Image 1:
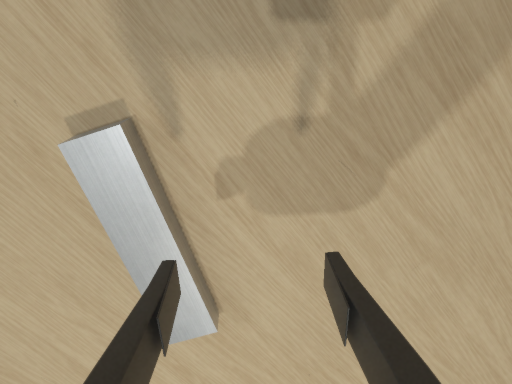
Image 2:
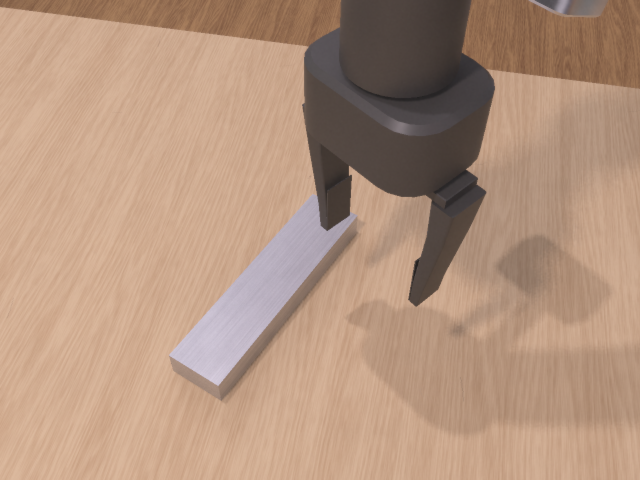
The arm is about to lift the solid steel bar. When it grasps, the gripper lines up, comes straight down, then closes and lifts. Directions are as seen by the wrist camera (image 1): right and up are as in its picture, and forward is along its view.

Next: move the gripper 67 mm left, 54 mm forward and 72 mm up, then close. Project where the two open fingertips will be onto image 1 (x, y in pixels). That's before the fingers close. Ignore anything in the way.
[87, 134] and [196, 129]

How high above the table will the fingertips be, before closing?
6 mm

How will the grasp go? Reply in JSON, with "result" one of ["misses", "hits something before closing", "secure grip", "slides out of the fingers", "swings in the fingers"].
{"result": "hits something before closing"}
